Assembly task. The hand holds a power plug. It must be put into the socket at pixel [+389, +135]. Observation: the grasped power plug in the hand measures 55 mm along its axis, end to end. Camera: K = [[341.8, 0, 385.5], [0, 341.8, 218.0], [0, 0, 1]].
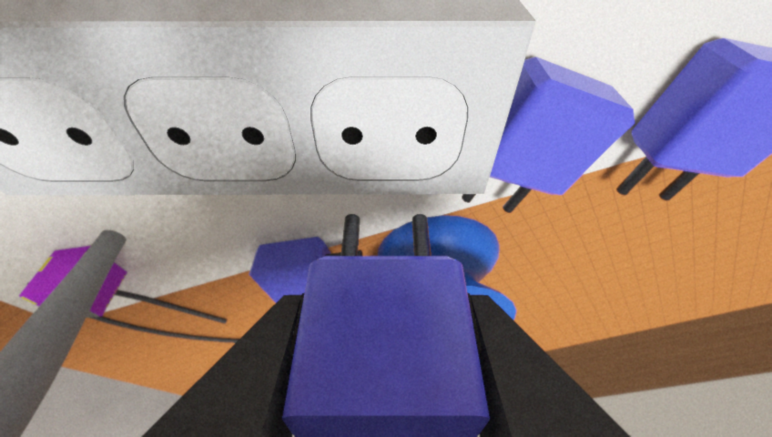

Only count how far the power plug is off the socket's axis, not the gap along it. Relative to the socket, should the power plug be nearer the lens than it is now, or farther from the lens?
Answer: Nearer
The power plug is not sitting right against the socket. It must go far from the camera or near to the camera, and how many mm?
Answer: Near to the camera, by 21 mm.
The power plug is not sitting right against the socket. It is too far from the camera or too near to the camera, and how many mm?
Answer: Too far from the camera, by 21 mm.
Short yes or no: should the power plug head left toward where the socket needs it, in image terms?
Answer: No
